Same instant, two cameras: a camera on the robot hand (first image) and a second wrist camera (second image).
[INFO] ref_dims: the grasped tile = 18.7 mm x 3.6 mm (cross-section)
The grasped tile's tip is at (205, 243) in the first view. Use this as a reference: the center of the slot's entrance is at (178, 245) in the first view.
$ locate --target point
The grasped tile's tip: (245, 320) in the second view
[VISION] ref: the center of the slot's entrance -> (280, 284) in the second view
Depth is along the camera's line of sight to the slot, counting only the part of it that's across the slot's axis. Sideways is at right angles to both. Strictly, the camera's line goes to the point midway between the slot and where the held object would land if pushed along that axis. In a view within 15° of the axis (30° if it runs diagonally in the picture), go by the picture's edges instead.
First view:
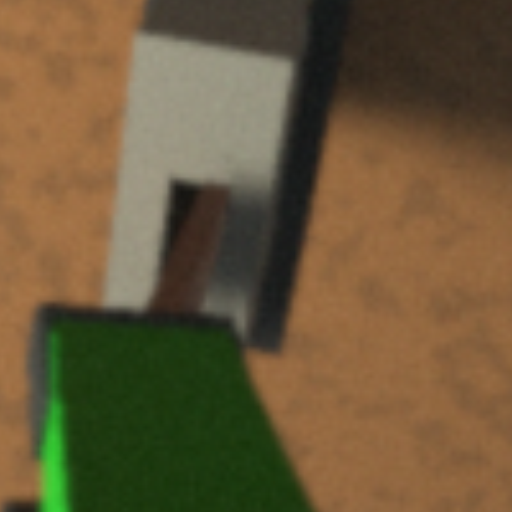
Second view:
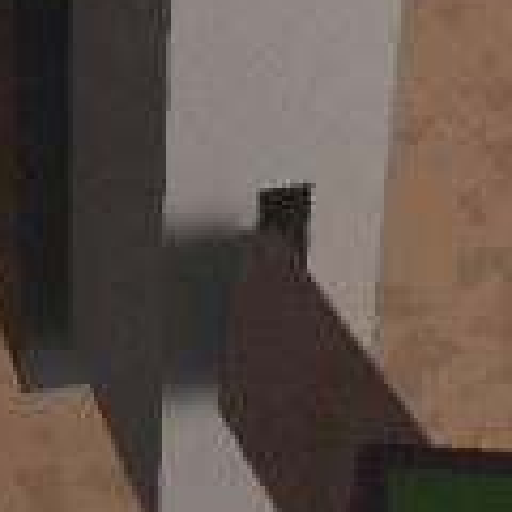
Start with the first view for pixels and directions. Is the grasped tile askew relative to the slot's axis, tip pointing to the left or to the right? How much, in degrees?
Right, 2 deg
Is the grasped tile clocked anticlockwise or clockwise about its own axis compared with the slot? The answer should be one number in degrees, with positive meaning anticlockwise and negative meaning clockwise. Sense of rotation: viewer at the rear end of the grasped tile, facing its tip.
-4
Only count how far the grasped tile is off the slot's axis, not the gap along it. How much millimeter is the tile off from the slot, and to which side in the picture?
3.2 mm to the right
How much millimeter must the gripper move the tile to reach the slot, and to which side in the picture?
3.2 mm to the left
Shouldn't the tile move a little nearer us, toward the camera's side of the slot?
No
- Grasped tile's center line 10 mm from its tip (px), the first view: (188, 282)
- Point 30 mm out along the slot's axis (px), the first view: (125, 378)
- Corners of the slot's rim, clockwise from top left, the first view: (170, 177), (206, 184), (186, 309), (152, 302)
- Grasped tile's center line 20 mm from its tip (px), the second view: (334, 458)
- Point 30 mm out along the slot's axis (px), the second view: (412, 495)
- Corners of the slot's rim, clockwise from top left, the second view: (258, 190), (312, 183), (300, 372), (249, 380)
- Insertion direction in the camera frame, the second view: [-0.38, -0.40, 0.84]
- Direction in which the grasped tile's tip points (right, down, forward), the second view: [-0.41, -0.40, 0.82]
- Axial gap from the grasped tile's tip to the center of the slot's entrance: 1.5 mm
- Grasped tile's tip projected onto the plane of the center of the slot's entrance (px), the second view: (240, 310)
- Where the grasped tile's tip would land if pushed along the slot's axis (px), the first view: (207, 237)
